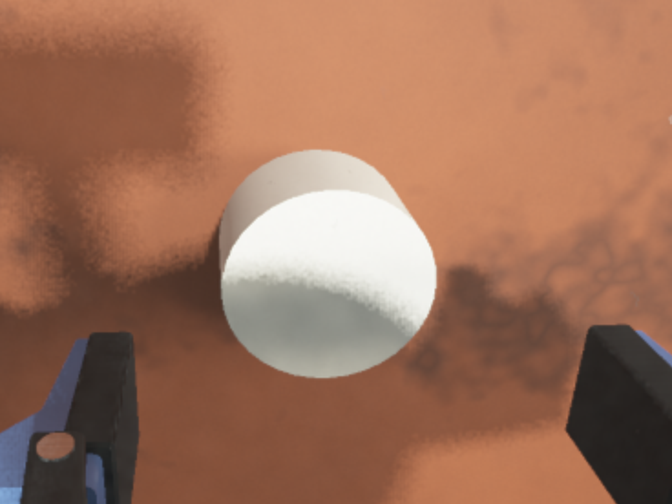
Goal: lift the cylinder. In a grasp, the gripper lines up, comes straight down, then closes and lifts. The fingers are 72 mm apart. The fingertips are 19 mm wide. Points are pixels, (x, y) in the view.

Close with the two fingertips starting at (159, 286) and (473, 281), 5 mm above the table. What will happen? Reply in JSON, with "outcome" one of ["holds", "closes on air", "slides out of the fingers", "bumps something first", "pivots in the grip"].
{"outcome": "holds"}
